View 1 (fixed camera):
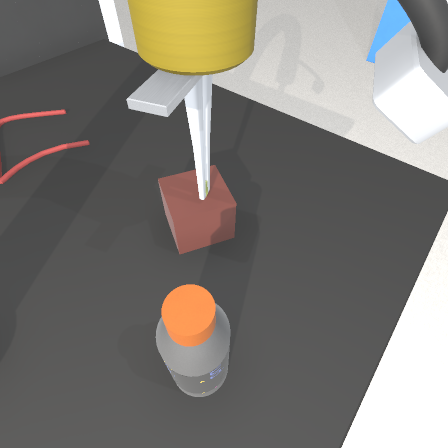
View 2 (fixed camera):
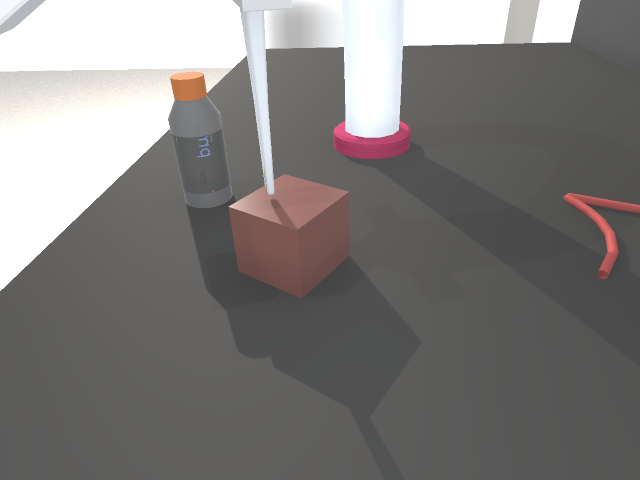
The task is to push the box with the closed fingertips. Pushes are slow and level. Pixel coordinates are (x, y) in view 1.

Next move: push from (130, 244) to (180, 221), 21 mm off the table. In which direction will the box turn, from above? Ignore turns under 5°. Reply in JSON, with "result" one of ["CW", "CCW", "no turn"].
{"result": "no turn"}

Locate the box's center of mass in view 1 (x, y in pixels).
(197, 209)
